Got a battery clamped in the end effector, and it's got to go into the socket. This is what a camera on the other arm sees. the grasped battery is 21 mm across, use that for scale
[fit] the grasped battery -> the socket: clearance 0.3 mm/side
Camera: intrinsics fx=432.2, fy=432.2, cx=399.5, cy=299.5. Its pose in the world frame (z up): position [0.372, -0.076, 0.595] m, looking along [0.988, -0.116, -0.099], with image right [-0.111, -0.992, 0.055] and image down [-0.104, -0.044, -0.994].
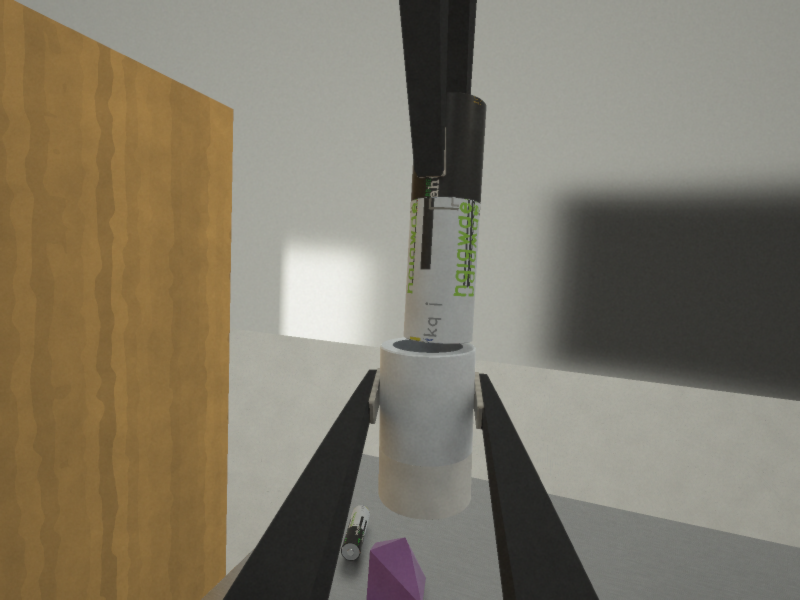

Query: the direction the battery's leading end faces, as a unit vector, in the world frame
[-0.06, 0.00, -1.00]
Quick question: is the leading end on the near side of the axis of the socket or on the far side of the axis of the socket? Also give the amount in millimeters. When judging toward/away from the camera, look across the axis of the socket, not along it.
0.1 mm to the near side
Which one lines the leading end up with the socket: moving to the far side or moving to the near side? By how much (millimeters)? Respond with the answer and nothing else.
0.1 mm to the far side
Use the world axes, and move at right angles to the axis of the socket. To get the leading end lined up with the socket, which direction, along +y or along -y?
+y
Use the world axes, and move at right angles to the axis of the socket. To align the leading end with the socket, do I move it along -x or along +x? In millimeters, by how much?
0.7 mm +x
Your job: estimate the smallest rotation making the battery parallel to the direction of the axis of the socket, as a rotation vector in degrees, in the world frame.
[-3, -3, 0]
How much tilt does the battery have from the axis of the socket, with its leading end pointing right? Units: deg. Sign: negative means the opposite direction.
-1.9
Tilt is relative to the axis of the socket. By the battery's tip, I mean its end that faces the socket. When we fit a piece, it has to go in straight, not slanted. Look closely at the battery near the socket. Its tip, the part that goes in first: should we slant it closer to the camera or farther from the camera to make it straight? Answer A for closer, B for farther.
B
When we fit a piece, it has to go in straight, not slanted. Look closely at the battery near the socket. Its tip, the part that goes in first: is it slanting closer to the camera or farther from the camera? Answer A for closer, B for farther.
A
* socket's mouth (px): [427, 345]
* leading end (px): [437, 339]
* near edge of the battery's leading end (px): [437, 343]
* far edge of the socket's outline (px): [428, 338]
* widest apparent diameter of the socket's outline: 70 px
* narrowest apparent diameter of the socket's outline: 14 px
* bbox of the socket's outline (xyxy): [392, 338, 463, 352]
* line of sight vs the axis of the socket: 78.6 degrees
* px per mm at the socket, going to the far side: 0.7
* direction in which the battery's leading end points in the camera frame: [-0.05, 1.00, 0.04]
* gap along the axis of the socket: 2.0 mm
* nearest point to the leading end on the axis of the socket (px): [427, 338]
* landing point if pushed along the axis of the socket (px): [437, 345]
